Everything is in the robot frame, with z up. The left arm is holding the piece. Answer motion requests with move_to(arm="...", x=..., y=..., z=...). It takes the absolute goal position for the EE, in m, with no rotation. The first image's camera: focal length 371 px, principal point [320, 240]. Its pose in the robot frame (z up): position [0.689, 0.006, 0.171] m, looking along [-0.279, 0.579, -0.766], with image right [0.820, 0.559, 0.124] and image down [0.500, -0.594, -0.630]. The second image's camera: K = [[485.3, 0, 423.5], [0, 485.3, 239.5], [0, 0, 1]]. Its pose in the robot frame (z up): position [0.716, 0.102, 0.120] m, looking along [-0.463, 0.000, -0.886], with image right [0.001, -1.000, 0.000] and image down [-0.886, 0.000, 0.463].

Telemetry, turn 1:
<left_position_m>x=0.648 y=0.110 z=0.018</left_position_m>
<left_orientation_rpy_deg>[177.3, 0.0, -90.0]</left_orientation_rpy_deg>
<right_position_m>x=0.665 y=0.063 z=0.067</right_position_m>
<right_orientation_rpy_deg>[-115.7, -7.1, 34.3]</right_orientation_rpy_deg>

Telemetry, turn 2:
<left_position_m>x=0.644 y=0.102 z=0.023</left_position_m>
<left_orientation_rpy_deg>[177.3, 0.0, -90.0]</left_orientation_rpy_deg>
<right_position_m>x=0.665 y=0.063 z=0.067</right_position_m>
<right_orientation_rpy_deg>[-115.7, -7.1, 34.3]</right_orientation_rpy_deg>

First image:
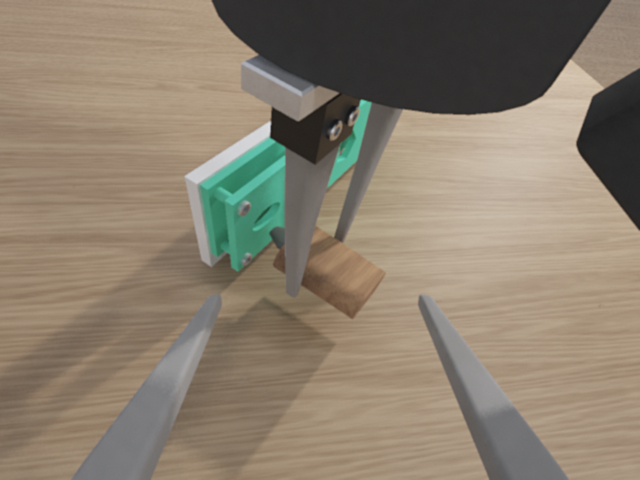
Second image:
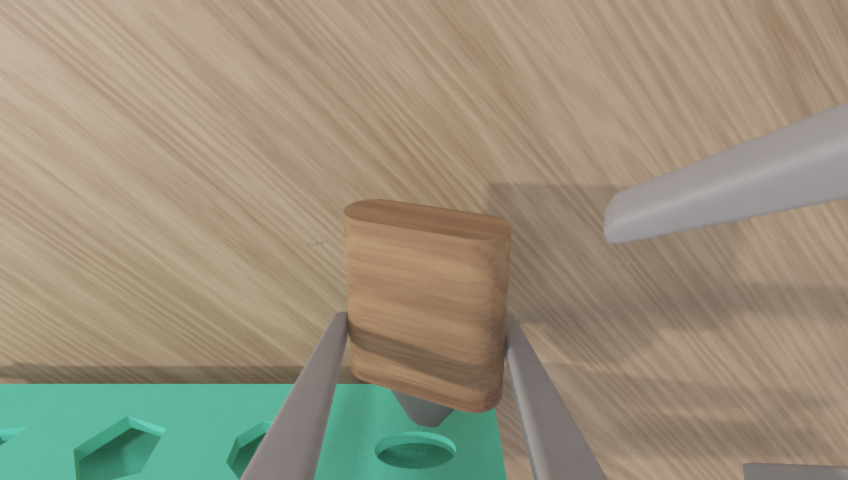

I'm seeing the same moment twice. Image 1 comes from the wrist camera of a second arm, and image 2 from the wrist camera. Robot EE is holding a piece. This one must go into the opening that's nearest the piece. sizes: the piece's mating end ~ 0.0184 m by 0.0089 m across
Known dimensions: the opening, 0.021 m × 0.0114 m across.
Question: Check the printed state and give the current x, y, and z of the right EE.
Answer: x=0.665 y=0.063 z=0.067

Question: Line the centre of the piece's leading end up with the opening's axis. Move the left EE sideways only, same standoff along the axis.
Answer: move_to(arm="left", x=0.644, y=0.104, z=0.027)

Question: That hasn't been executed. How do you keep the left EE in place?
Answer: move_to(arm="left", x=0.644, y=0.102, z=0.023)

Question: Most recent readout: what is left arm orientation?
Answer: [177.3, 0.0, -90.0]
